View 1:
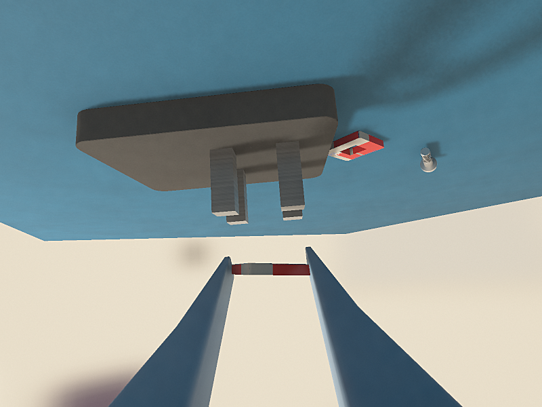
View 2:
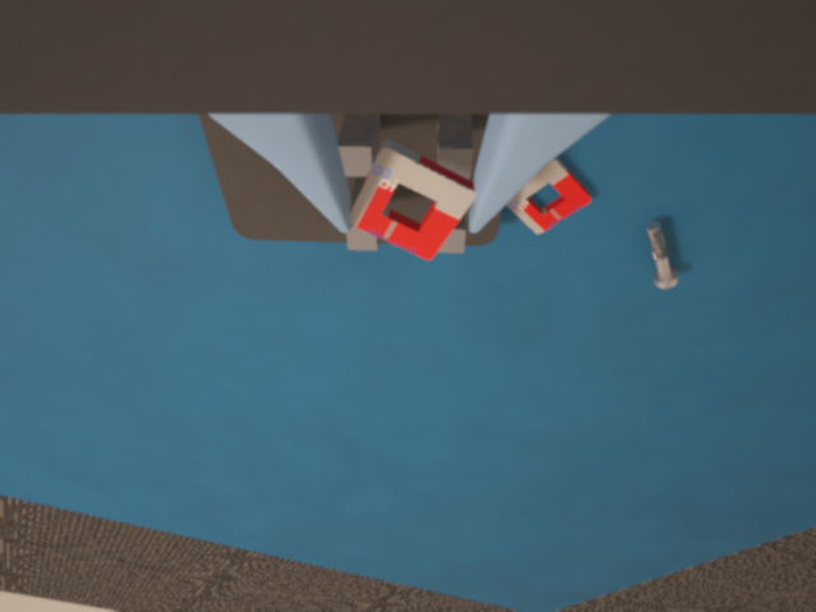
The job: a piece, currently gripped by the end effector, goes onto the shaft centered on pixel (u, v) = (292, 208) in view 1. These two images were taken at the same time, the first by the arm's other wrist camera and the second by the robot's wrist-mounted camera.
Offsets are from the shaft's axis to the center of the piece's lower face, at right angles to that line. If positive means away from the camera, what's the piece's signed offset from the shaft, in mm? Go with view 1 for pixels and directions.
-3.8 mm
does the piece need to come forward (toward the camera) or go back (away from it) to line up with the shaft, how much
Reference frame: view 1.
back, 3.8 mm
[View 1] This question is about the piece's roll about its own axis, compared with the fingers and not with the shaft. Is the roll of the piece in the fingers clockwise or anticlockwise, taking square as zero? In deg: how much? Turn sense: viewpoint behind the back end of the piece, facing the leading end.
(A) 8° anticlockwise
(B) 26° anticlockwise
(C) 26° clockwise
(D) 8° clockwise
C
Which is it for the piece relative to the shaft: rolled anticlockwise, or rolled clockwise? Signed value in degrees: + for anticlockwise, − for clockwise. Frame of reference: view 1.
-26
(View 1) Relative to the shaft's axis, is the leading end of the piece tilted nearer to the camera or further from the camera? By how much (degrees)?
further, 1°
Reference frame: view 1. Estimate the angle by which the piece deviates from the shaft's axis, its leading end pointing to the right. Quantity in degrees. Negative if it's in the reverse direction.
4
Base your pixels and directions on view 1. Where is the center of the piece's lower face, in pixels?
[269, 264]
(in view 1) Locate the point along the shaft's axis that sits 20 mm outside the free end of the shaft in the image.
[296, 250]
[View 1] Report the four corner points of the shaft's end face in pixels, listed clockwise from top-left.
[280, 207], [305, 204], [304, 209], [281, 211]
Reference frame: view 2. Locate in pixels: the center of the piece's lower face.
[411, 199]
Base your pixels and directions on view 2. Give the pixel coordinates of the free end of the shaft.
[454, 164]
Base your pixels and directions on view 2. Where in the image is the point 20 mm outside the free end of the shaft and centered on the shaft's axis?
[455, 200]
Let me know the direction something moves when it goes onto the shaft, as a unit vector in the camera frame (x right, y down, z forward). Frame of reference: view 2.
[0.05, -0.73, 0.68]
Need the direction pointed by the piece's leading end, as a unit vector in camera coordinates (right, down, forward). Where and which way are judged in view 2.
[0.12, -0.71, 0.70]
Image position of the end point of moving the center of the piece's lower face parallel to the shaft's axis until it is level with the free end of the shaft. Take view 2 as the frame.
[414, 151]
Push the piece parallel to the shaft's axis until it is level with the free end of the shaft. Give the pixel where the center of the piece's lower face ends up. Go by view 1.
[265, 208]
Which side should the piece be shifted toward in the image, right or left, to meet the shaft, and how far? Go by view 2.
Right, 13.0 mm
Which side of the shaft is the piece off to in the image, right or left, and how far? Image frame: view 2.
Left, 13.0 mm
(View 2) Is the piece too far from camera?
No
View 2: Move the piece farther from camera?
Yes
